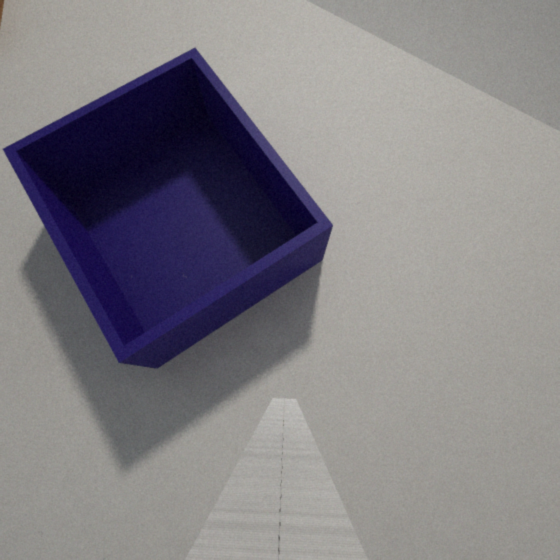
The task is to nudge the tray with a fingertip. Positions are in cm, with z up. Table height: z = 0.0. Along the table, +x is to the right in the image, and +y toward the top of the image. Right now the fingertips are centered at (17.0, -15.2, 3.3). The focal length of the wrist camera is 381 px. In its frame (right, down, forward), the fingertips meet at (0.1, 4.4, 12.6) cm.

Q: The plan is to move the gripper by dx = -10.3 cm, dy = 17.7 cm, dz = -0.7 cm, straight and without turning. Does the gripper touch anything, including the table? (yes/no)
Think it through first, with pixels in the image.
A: Path of the gripper's tip: (283, 413) to (68, 22)
Height above the table: 3.3 cm to 2.6 cm
After 3.9 cm, a finger hits the tray at (218, 300).
Answer: yes
